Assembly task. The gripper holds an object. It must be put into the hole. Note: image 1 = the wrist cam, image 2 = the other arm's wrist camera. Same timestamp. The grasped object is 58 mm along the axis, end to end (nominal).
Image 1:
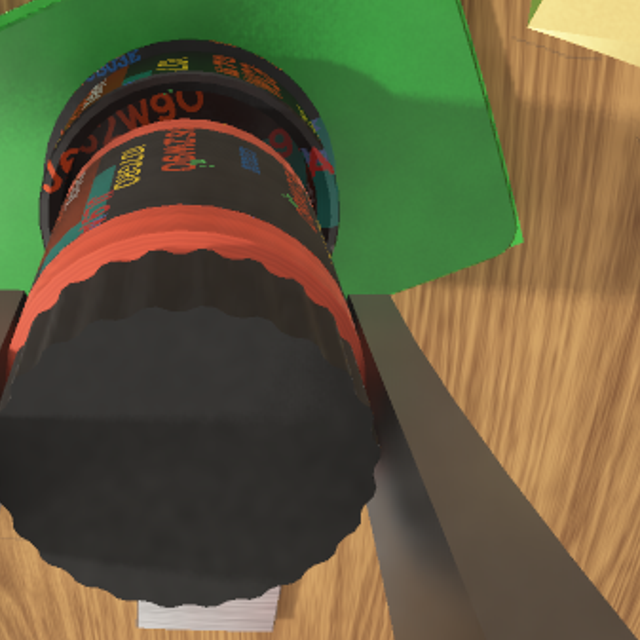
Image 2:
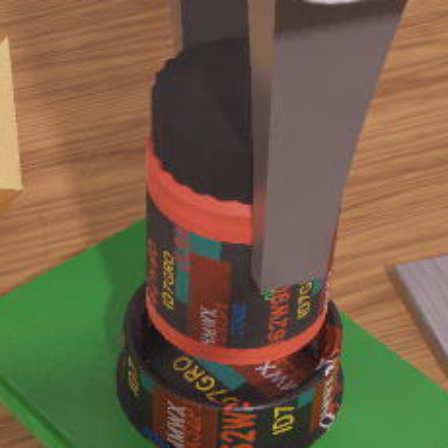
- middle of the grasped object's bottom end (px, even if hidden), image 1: (187, 239)
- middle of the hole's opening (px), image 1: (189, 221)
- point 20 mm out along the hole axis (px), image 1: (189, 273)
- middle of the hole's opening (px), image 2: (233, 325)
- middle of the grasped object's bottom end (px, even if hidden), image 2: (236, 304)
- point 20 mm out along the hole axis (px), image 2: (237, 262)
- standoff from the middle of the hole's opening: 7.0 mm
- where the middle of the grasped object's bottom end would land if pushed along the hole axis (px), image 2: (234, 326)
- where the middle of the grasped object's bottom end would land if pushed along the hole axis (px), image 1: (187, 222)
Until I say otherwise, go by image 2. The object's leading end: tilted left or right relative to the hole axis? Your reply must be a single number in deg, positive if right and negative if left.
0
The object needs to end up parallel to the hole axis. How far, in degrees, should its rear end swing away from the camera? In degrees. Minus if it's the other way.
0
